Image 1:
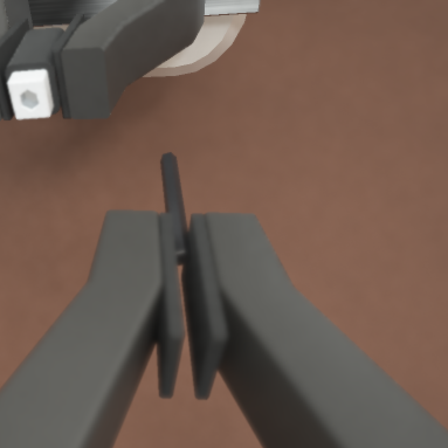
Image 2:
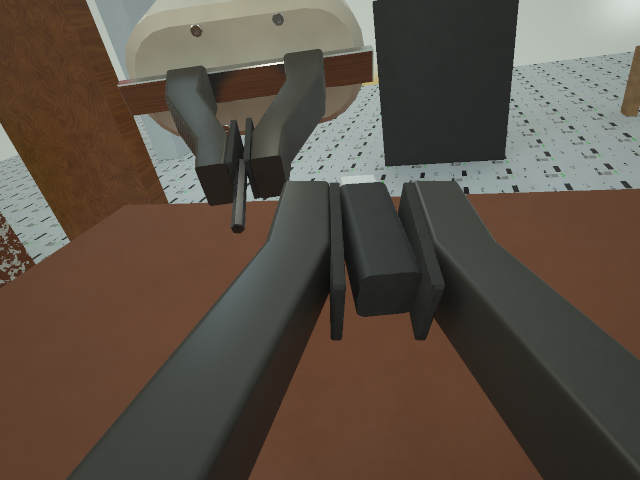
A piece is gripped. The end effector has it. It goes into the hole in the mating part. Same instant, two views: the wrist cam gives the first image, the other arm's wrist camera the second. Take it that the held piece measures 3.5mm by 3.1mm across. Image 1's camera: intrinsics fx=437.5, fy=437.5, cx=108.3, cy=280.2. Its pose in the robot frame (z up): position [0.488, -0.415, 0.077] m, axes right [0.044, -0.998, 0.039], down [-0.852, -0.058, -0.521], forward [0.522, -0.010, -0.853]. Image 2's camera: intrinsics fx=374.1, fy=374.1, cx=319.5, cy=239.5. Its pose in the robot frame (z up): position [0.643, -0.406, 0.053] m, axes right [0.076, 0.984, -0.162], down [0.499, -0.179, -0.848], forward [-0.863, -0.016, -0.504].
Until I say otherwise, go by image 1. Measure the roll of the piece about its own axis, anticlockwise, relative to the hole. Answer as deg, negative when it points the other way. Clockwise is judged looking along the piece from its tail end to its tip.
-16
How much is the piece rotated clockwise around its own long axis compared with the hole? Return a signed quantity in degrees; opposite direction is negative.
16
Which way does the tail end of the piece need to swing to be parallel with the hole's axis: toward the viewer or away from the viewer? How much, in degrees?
toward, 1 degree
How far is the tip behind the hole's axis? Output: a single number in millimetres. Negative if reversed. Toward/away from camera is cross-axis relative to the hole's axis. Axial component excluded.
6.9
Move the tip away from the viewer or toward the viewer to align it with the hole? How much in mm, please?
toward, 6.9 mm
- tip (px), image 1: [168, 158]
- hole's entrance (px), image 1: [29, 100]
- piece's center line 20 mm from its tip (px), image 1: [175, 215]
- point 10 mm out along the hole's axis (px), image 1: [20, 122]
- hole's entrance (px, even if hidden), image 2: [356, 189]
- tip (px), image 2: [237, 229]
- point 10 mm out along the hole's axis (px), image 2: [348, 165]
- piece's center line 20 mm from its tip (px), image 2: [240, 184]
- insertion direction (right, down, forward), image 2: [0.11, 0.69, -0.72]
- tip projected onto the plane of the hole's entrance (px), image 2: [236, 241]
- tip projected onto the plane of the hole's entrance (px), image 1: [167, 148]
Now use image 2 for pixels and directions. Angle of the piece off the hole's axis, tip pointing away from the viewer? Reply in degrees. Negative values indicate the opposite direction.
-1
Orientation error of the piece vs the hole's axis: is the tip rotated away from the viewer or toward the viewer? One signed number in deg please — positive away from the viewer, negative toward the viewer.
-1
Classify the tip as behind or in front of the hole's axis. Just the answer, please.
behind
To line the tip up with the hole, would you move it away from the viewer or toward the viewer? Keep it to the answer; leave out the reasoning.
toward
